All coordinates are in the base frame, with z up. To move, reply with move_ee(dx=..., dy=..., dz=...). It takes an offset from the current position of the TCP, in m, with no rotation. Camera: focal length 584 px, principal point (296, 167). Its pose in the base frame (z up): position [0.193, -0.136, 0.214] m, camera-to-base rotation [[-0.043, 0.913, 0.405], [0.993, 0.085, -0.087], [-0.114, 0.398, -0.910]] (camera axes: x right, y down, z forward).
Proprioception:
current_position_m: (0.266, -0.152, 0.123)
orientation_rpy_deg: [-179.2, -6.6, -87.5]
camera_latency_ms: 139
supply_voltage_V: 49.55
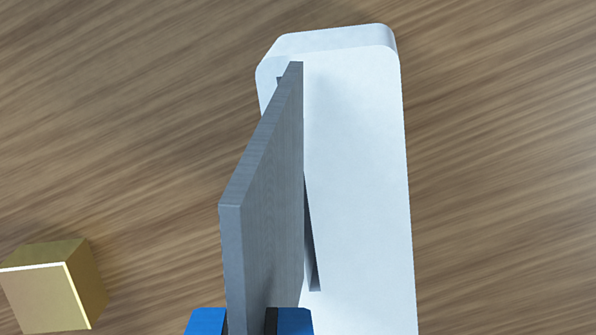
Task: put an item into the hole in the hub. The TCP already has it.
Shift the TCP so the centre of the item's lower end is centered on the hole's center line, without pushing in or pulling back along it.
move_ee(dx=0.005, dy=0.001, dz=0.000)

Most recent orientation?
[-179.2, -6.6, -87.5]
